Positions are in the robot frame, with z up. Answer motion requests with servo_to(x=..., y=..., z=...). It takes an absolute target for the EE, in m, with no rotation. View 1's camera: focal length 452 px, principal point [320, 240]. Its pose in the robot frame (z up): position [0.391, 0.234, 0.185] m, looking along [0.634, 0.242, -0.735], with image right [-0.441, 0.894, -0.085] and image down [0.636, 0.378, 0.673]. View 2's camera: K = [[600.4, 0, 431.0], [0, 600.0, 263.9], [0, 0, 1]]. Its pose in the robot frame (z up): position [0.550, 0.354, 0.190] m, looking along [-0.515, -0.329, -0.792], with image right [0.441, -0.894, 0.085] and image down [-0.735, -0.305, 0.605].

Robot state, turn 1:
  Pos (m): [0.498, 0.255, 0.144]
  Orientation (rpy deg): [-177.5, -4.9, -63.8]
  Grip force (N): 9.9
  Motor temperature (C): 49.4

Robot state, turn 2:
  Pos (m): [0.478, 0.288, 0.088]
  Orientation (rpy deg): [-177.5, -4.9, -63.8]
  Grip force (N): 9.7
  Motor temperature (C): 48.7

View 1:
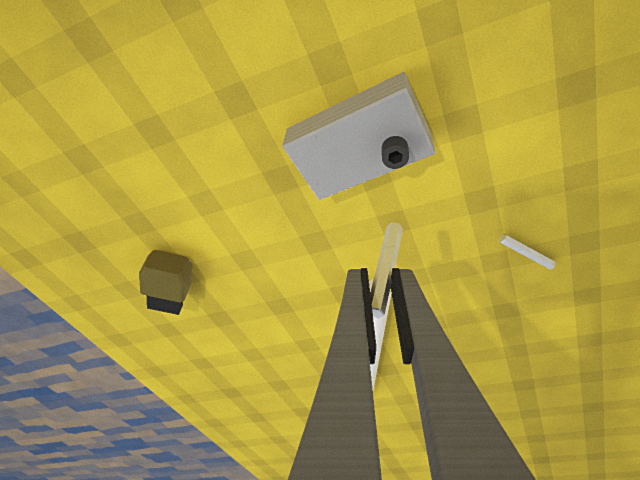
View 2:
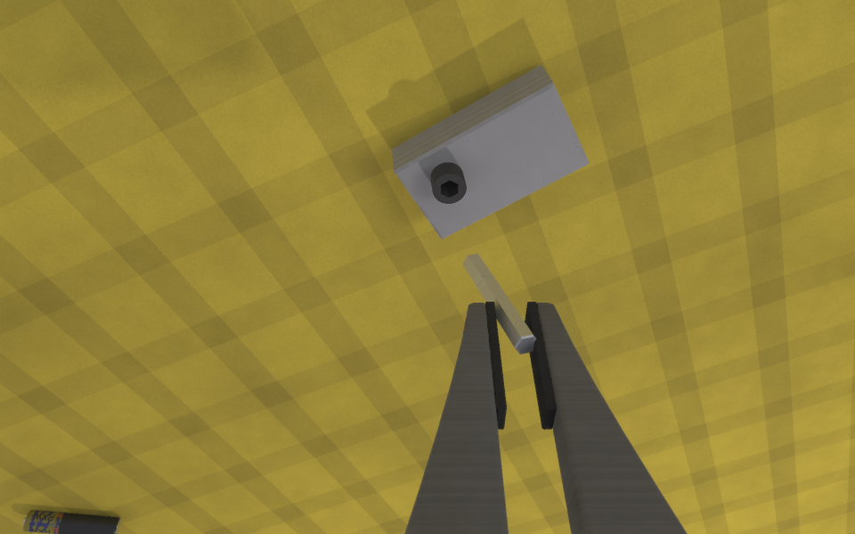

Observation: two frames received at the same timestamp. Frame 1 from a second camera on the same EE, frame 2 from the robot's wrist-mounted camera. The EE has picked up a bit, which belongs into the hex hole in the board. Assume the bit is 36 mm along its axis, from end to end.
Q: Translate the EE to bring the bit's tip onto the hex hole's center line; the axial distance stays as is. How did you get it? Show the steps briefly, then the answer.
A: Now at [0.478, 0.288, 0.088]
Move by [-0.002, 0.000, 0.000]
x: 0.478 - 0.002 = 0.476
y: 0.288 + 0.000 = 0.288
z: 0.088 + 0.000 = 0.088
So: servo_to(x=0.476, y=0.288, z=0.088)
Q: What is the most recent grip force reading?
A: 9.7 N
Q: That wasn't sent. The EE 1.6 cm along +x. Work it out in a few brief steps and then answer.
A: Now at [0.478, 0.288, 0.088]
Move by [0.016, 0.000, 0.000]
x: 0.478 + 0.016 = 0.494
y: 0.288 + 0.000 = 0.288
z: 0.088 + 0.000 = 0.088
So: servo_to(x=0.494, y=0.288, z=0.088)
